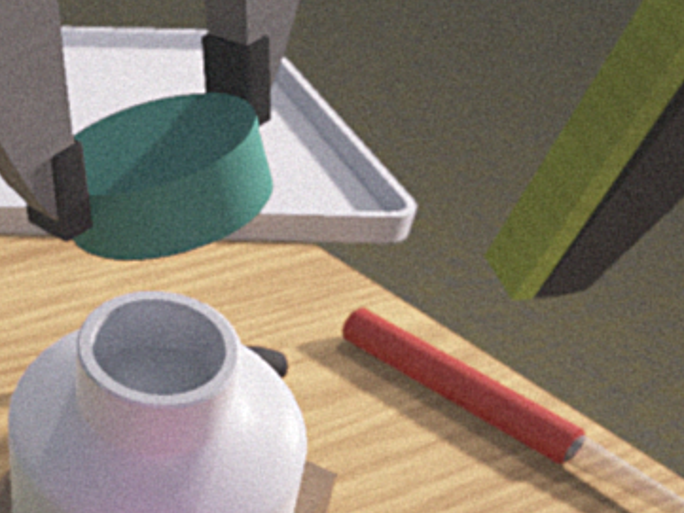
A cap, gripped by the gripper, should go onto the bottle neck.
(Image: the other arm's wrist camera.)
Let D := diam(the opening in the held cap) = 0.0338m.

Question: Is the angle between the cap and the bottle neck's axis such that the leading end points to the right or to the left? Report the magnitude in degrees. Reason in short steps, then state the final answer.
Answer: Leading end at (168,206)
10 mm back along its center line: (154,160)
If it were straight, that would be at (171,165)
The difference has a component of 17.9 px to the left
At about 5.79 px/mm, that's 17.9 / 5.79 = 3.1 mm
Its rear end leans asin(3.1 / 10) = 18° that way, so its leading end points to the right
So: 18 degrees right
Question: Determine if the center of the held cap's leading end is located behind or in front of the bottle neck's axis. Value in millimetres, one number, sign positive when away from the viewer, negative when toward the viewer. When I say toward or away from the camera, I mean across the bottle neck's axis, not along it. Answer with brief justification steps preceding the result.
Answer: Leading end at (168,206), bottle neck at (157,345)
Gap along the axis ≈ 38.1 mm
Pushed straight on, it lands at (158,344)
Its miss has a component of 1.1 px away from the viewer
Scale that way ≈ 3.57 px/mm
Offset = 1.1 / 3.57 = 0.3 mm
So: 0.3
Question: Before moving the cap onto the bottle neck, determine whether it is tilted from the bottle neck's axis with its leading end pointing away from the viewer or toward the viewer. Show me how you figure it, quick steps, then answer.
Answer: If it were straight, the cap would be seen about 49° from end-on
It's seen about 62° from end-on
Its rear end leans 62 - 49 = 13° away from the viewer, so its leading end points toward the viewer
So: Toward
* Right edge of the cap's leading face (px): (274,185)
